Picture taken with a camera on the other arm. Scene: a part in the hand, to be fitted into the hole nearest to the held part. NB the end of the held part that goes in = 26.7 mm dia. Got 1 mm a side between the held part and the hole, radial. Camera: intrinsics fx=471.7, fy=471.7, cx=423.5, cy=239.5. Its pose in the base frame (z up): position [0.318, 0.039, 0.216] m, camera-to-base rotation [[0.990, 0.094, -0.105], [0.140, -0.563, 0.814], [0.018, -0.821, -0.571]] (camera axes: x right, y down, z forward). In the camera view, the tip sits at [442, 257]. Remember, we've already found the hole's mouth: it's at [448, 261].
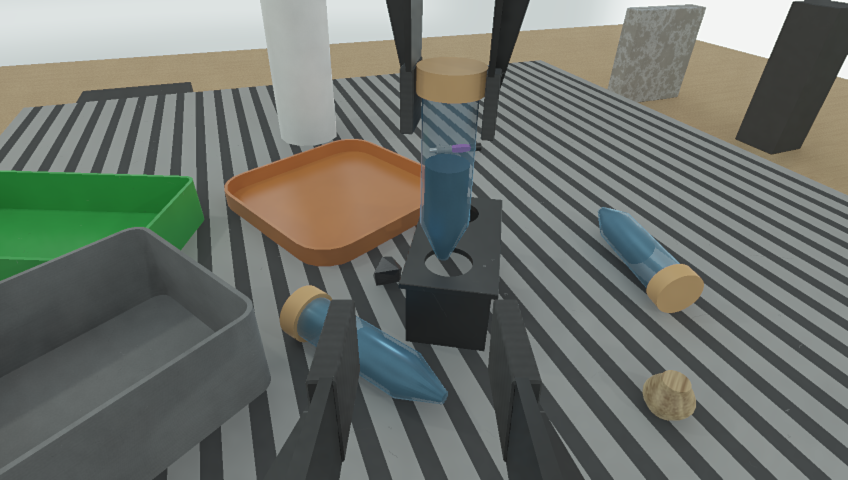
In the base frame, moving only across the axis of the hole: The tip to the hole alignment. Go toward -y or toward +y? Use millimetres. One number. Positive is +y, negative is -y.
6.0
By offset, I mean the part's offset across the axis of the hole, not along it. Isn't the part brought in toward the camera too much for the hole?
Yes
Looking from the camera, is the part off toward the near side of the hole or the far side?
Near side
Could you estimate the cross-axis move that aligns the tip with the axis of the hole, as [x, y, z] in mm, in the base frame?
[3.2, 6.0, 0.0]
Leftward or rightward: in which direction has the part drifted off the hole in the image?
Leftward
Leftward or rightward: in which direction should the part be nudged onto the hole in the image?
Rightward
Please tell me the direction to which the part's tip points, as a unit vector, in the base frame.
[0.00, -0.01, -1.00]
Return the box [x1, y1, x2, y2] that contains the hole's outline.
[424, 247, 472, 276]
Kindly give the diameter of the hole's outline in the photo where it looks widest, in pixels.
48 px
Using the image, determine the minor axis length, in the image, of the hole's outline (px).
29 px
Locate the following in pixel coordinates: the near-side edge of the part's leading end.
[442, 260]
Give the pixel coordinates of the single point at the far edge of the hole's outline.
[449, 247]
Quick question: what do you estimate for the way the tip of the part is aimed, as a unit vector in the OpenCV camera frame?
[-0.02, 0.83, 0.56]
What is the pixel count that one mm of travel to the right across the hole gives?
1.7
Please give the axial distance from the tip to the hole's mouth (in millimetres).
7.1 mm
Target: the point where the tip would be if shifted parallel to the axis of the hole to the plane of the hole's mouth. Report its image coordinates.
[442, 266]
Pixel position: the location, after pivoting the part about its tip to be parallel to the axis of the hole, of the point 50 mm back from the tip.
[446, 179]
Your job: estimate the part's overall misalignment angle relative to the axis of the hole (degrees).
1°
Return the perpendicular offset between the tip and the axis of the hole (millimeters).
6.8 mm
